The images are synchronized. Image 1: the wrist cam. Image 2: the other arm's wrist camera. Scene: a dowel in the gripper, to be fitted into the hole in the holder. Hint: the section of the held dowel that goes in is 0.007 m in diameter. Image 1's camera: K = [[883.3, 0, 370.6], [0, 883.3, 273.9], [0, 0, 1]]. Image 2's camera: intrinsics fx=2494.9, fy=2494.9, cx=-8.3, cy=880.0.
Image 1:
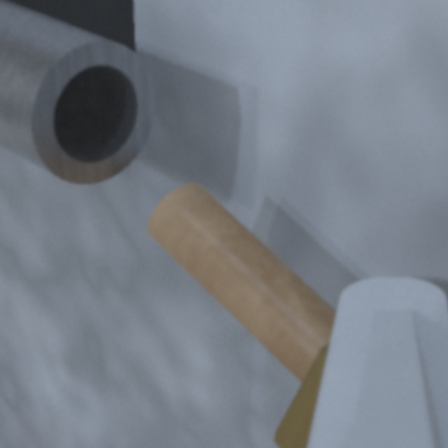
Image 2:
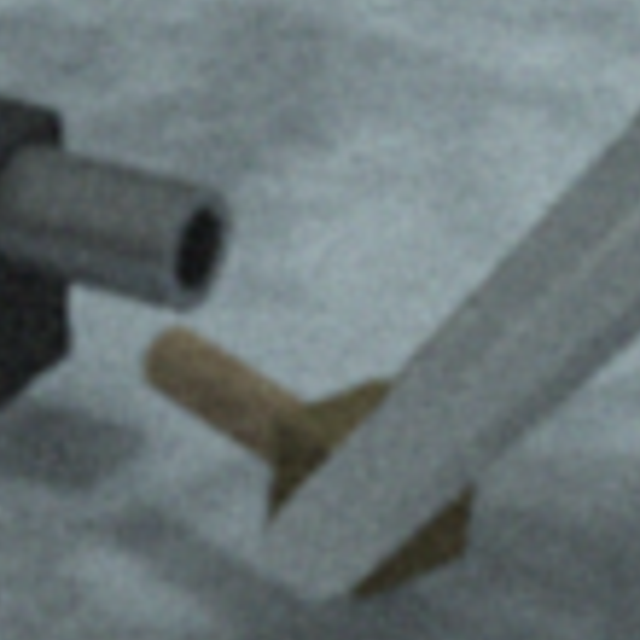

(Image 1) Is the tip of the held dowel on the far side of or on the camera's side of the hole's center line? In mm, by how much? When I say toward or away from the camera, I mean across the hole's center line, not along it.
11.2 mm to the far side

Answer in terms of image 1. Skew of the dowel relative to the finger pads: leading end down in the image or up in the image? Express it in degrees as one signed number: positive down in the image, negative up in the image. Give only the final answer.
-29

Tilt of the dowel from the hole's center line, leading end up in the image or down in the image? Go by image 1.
up

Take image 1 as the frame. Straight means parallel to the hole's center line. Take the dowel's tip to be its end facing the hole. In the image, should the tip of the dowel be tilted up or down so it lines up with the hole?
down

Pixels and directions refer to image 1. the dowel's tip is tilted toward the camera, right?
yes

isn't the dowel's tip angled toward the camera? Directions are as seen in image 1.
yes
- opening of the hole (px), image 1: [97, 114]
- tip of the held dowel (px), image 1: [176, 210]
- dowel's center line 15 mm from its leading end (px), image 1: [281, 310]
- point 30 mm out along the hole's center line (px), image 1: [356, 234]
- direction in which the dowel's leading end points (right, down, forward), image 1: [-0.72, -0.64, 0.28]
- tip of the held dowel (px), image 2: [169, 357]
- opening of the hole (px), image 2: [198, 250]
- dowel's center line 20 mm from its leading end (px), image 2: [300, 442]
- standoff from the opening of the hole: 3.0 mm
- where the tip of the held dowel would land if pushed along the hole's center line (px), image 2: [144, 350]
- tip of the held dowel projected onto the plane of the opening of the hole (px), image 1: [156, 200]
